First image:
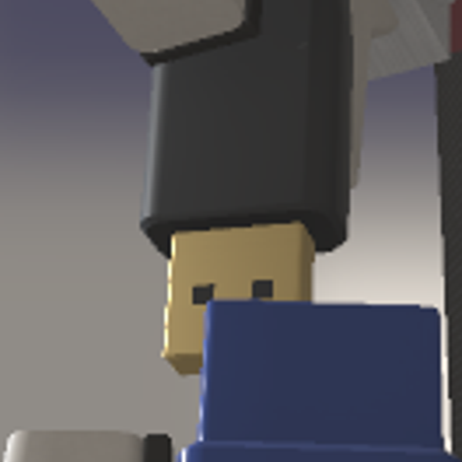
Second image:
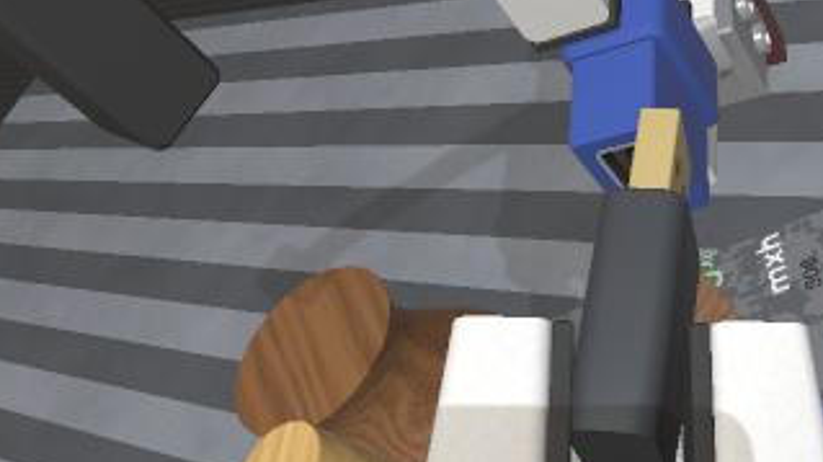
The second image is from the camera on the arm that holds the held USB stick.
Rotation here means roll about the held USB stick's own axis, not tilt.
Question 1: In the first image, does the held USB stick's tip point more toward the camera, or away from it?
Toward
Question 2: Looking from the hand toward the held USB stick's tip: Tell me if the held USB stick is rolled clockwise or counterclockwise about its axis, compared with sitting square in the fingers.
Counterclockwise
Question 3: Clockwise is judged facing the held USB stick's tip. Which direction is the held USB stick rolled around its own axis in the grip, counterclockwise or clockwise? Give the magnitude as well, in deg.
Clockwise, 11°
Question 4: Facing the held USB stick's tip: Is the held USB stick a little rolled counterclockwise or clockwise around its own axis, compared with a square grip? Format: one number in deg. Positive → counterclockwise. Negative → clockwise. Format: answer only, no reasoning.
-11
